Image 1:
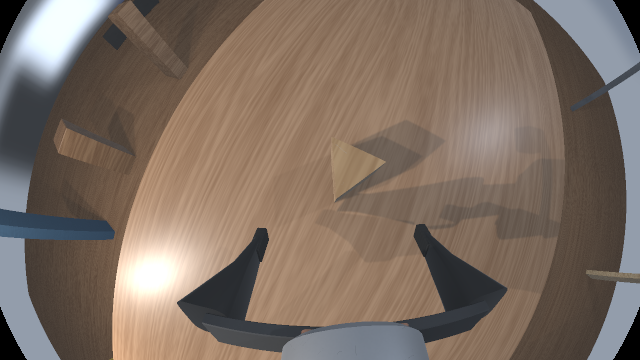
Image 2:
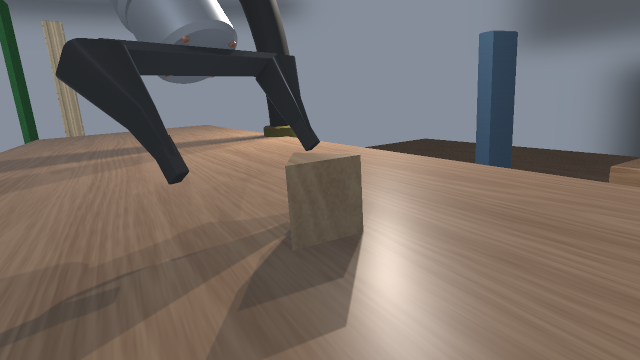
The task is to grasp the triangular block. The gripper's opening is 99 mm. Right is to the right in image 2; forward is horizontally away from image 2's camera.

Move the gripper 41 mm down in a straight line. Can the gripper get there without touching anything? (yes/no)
no
